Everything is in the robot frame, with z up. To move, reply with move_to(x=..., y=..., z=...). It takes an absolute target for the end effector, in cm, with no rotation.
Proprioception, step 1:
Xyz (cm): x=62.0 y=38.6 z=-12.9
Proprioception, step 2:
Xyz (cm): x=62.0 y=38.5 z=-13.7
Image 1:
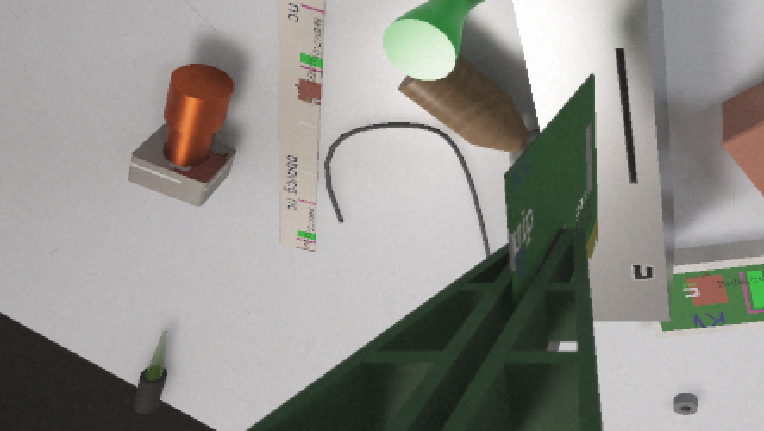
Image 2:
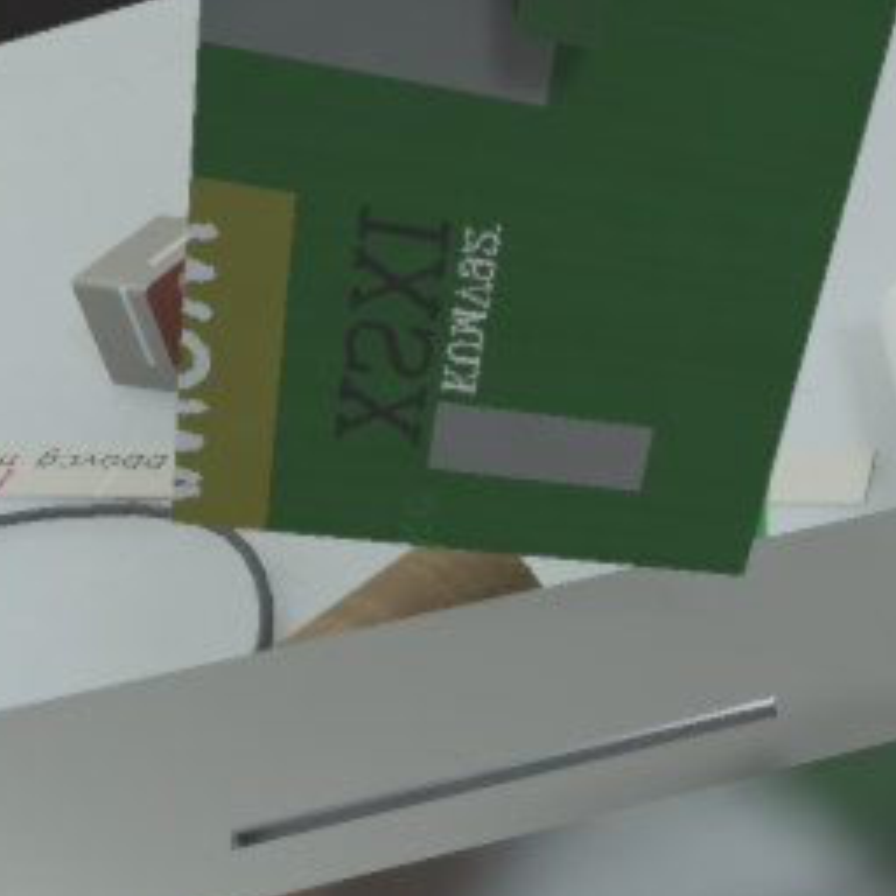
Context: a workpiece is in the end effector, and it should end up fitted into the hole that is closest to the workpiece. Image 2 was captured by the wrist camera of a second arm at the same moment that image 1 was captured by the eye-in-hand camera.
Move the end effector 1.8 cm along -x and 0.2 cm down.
move_to(x=60.2, y=38.5, z=-13.9)
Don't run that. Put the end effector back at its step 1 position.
move_to(x=62.0, y=38.6, z=-12.9)
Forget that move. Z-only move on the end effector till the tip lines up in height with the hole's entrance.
move_to(x=62.0, y=38.5, z=-16.0)
